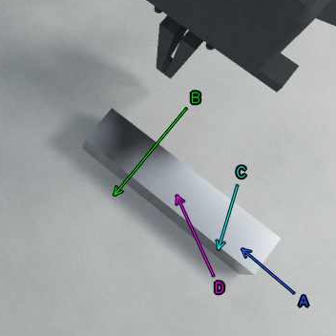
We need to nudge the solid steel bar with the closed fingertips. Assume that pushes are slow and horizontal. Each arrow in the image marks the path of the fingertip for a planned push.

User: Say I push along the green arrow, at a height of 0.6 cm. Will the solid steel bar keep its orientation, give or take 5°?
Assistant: No
